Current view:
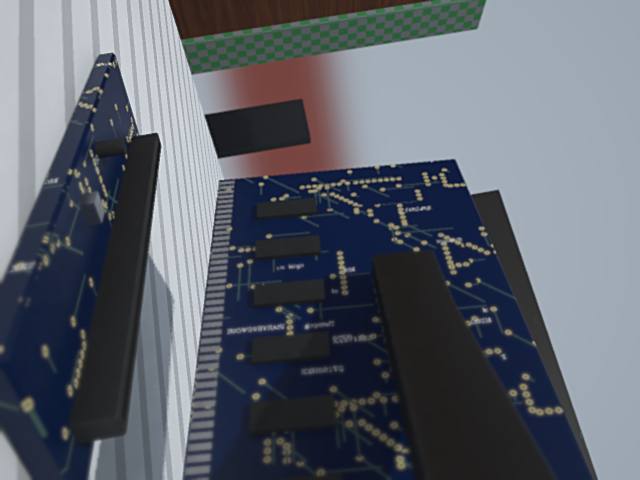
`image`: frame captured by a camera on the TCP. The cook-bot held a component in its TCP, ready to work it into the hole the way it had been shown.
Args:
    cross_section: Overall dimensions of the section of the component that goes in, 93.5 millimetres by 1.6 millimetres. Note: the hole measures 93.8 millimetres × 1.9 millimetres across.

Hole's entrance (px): [147, 239]
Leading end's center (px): [202, 318]
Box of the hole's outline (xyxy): [123, 141, 160, 412]
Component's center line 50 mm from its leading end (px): [463, 294]
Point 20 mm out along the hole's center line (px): [243, 222]
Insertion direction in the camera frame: [-0.98, 0.18, -0.06]
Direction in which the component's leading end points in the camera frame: [-1.00, 0.09, 0.00]

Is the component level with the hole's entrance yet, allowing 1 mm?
No
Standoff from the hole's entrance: 10 mm
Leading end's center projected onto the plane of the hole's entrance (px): [151, 327]
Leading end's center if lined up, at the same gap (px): [194, 231]
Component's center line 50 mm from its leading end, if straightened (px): [456, 271]

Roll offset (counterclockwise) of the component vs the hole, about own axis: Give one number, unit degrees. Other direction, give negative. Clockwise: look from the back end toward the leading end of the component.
+4

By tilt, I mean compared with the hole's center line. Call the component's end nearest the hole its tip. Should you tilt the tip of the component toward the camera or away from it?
toward

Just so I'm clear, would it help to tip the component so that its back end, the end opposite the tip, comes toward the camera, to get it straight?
No

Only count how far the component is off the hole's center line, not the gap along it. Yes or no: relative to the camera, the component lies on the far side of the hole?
No

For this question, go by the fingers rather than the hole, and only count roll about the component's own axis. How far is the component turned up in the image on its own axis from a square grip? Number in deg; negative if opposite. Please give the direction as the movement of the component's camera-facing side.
-4
